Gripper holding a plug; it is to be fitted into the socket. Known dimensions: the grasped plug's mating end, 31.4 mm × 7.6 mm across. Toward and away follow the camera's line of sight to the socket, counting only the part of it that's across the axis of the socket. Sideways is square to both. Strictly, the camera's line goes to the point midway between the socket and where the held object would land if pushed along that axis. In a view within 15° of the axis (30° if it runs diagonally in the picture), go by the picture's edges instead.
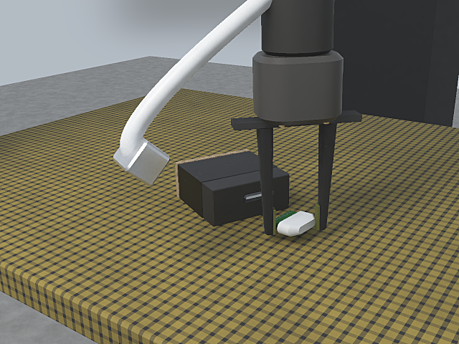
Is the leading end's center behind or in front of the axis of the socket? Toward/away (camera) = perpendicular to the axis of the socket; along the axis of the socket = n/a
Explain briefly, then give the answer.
Leading end at x=280, y=219, socket at x=258, y=195
Gap along the axis ≈ 37.1 mm
Pushed straight in, it lands at x=259, y=203
Its miss has a component of 4.8 px away from the viewer
Scale that way ≈ 0.86 px/mm
Offset = 4.8 / 0.86 = 5.6 mm
Answer: behind

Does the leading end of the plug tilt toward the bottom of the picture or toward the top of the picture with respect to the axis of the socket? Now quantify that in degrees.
down, 15°

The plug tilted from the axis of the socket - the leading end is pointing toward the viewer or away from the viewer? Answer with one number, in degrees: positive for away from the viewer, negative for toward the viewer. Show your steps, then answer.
If it were straight, the plug would be seen about 41° from end-on
It's seen about 55° from end-on
Its tail end leans 55 - 41 = 14° away from the viewer, so its leading end points toward the viewer
Answer: -14
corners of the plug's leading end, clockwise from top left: x=269, y=221, x=291, y=209, x=291, y=217, x=269, y=229
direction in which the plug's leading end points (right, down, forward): [-0.74, -0.17, 0.65]
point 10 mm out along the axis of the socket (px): x=264, y=199
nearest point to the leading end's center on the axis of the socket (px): x=280, y=210
